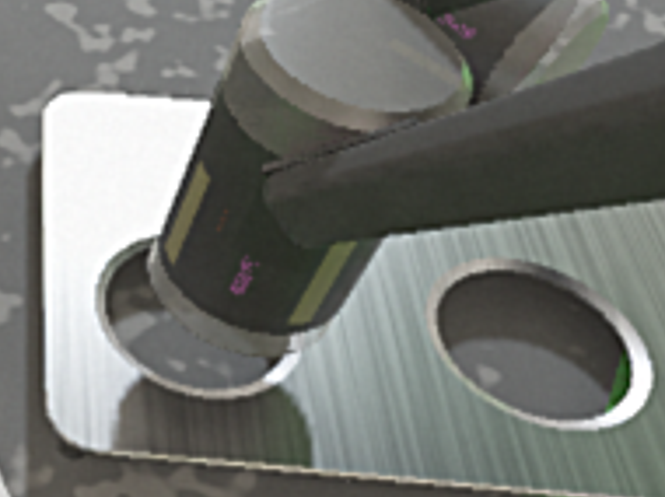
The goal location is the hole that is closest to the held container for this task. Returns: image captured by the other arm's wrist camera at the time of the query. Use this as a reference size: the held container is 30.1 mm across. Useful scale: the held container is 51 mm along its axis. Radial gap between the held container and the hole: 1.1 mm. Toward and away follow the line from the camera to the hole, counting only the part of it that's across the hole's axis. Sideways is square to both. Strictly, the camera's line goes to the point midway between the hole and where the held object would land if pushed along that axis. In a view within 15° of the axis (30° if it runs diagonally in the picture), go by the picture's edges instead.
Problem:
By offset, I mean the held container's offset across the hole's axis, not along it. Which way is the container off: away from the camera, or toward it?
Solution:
toward

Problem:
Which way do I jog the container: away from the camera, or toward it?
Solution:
away

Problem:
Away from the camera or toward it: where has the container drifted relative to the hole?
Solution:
Toward it

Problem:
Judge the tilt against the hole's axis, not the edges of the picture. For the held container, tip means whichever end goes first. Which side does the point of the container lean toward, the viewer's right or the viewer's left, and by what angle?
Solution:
The viewer's left, 2°

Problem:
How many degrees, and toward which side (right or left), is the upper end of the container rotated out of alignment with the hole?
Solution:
2° to the right

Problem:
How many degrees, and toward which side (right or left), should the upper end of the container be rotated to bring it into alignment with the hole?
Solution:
2° to the left

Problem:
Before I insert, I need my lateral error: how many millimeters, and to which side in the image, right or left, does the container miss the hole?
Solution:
4.6 mm, right

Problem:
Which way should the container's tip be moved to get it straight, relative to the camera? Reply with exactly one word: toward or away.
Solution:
away

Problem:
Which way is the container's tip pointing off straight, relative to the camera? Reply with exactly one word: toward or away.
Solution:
toward

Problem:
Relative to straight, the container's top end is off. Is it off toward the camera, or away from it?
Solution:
away
